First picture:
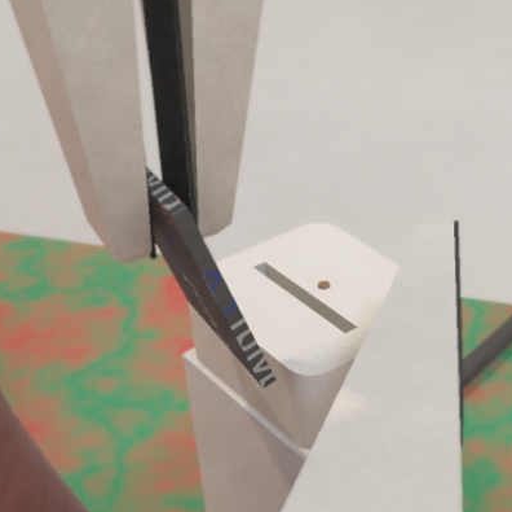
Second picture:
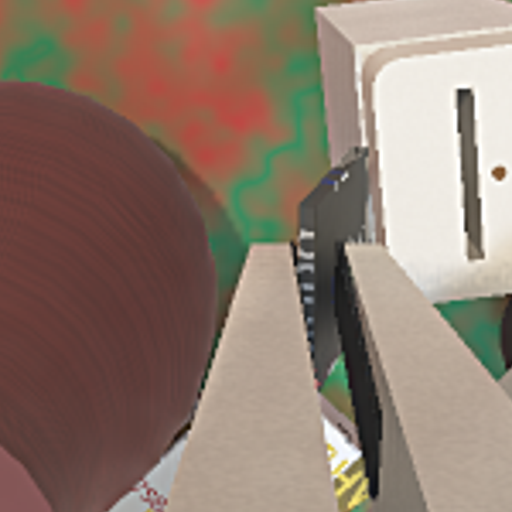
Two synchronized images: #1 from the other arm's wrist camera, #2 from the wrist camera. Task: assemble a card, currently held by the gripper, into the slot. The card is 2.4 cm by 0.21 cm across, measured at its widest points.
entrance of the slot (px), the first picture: [303, 295]
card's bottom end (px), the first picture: [230, 340]
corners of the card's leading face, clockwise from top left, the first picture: [189, 303], [200, 295], [277, 380], [264, 389]
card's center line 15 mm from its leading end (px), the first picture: [190, 266]
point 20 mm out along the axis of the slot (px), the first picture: [294, 182]
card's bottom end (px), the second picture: [357, 232]
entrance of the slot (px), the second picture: [470, 176]
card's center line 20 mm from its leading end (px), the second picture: [327, 275]
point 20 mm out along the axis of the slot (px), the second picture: [503, 211]
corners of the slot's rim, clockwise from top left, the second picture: [455, 89], [473, 87], [484, 259], [467, 261]
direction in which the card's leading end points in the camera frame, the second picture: [0.29, -0.30, 0.91]
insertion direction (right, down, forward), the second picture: [-0.01, -0.29, 0.96]
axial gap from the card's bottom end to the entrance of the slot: 3 mm
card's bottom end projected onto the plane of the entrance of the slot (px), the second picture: [355, 227]
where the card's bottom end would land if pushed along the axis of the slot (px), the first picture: [232, 354]
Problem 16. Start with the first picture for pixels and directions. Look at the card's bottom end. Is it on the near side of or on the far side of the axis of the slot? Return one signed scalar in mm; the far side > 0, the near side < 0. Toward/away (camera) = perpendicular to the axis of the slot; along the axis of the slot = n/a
-13
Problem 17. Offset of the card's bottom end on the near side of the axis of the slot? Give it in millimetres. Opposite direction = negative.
13
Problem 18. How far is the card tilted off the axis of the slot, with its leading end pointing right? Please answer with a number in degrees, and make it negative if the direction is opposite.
15
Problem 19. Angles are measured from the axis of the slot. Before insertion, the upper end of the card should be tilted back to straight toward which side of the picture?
Right
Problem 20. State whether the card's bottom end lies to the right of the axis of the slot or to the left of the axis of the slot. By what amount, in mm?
11 mm left
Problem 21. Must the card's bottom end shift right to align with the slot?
yes
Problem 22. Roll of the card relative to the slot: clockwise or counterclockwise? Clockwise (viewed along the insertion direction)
clockwise
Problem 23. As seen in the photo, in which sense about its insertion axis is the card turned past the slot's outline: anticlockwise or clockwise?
clockwise
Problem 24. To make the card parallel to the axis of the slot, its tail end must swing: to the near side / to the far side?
far side
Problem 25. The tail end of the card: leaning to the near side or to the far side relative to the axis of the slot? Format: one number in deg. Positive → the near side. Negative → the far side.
9
